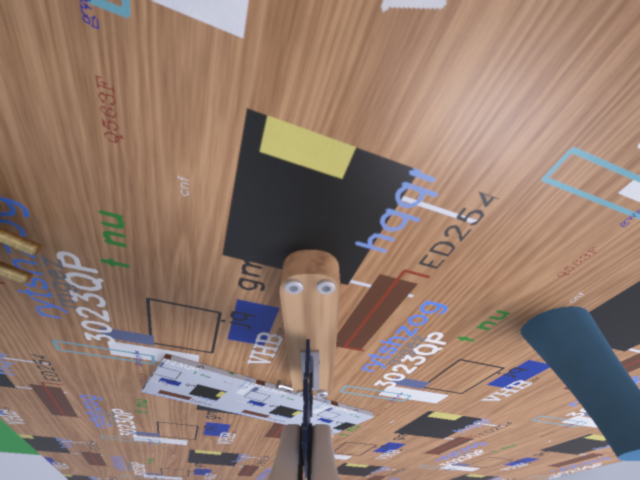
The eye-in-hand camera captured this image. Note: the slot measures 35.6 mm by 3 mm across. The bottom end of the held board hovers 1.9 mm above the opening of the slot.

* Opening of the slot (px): (310, 373)
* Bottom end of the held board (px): (309, 361)
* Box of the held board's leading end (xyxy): [306, 338, 311, 381]
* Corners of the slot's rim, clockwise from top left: (306, 355), (313, 355), (313, 388), (308, 388)
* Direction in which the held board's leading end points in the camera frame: [0.00, -0.55, 0.83]
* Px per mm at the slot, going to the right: 2.0
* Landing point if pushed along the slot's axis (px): (309, 358)

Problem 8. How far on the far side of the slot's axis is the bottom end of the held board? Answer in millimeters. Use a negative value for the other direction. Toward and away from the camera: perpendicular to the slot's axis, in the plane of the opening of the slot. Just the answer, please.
-15.6

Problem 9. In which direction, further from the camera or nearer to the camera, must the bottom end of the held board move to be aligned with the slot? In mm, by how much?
Further, 15.6 mm

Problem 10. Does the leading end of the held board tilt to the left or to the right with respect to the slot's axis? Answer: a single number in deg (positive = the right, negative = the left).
+0.1

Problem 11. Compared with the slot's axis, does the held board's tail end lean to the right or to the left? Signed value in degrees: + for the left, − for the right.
+0.1

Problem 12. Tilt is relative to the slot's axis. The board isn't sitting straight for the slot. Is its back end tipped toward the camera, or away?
Toward

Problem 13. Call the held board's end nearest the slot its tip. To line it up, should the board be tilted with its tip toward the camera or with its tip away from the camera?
Tilt it 5.8° with its tip toward the camera.
